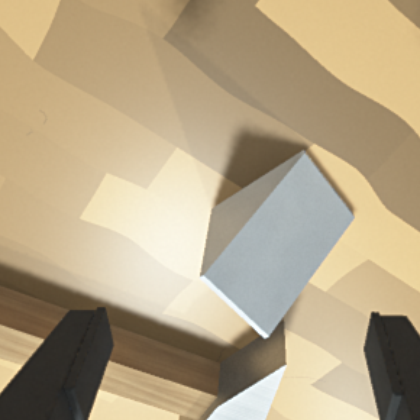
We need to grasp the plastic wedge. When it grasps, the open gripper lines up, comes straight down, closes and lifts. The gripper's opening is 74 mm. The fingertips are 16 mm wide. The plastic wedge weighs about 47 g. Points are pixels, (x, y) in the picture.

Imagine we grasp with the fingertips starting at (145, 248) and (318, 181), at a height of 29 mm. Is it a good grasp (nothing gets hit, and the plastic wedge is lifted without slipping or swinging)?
No
